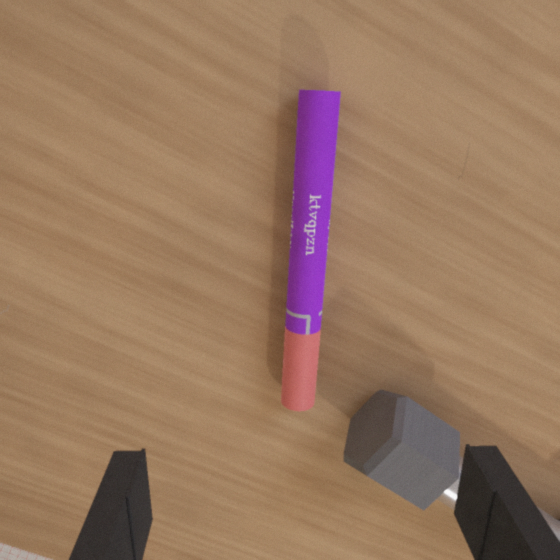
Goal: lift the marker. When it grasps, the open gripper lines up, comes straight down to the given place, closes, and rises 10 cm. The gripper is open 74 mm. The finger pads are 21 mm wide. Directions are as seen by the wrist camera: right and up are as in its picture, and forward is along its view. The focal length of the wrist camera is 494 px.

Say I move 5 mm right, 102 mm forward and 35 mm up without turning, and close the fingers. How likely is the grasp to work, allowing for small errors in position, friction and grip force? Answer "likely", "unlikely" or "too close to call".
too close to call
